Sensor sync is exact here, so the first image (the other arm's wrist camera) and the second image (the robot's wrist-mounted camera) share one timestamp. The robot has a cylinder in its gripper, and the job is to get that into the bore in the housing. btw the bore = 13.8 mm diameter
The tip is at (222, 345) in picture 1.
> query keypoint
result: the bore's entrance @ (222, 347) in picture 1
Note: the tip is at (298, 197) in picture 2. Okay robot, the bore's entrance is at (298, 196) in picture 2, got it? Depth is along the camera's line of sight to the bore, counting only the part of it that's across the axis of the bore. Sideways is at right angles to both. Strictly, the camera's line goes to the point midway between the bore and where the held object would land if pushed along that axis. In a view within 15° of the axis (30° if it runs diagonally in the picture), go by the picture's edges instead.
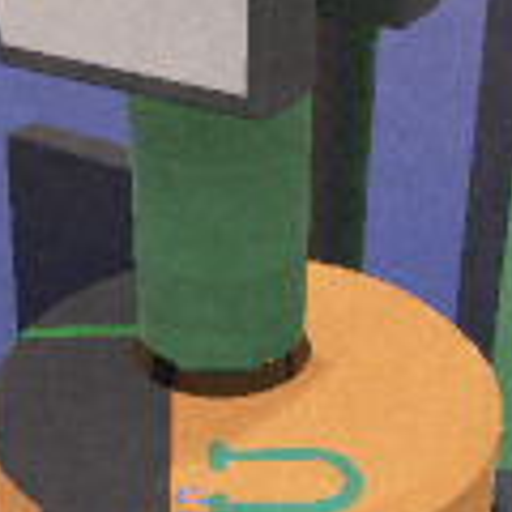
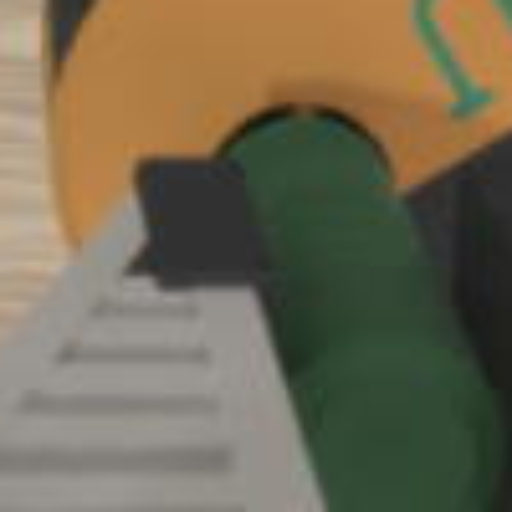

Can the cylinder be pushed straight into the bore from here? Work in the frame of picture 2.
Yes. It's lined up and straight, so slide it straight in.
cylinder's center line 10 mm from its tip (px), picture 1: (221, 230)
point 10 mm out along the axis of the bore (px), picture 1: (221, 233)
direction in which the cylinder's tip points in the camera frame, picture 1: [0.00, 0.88, 0.47]
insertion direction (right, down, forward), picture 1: [0.00, 0.88, 0.48]
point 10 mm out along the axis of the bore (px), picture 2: (315, 242)
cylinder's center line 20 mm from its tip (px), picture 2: (333, 297)
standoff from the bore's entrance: 0.2 mm
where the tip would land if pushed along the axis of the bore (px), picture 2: (298, 196)
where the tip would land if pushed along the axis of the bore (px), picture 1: (222, 347)
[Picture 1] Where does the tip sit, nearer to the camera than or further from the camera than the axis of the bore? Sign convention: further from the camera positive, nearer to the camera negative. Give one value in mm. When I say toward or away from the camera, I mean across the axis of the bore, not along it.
0.0
